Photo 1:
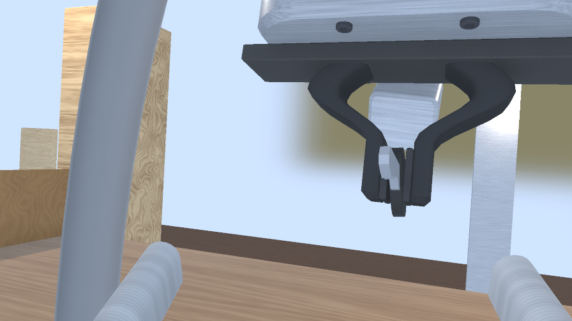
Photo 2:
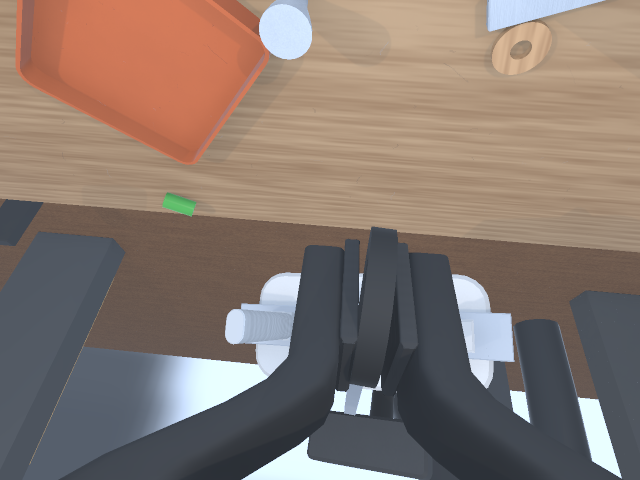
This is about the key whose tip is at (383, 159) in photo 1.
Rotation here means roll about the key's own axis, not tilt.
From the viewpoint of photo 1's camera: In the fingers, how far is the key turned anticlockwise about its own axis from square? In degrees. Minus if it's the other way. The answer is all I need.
5.4
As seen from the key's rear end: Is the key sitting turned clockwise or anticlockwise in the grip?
Clockwise
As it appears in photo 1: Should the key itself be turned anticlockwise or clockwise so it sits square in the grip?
Clockwise
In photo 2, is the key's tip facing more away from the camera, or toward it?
Away
